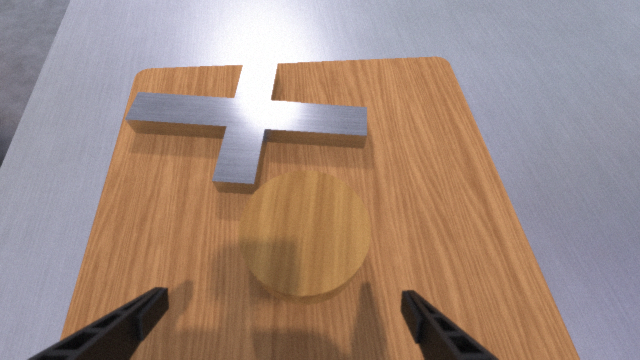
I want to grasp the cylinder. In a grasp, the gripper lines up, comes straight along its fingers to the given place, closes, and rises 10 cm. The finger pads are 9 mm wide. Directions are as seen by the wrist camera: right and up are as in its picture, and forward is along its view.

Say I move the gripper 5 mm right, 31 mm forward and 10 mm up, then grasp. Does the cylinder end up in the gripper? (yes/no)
no

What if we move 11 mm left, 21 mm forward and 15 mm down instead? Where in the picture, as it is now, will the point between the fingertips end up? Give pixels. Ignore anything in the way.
[266, 314]

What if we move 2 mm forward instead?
[286, 296]
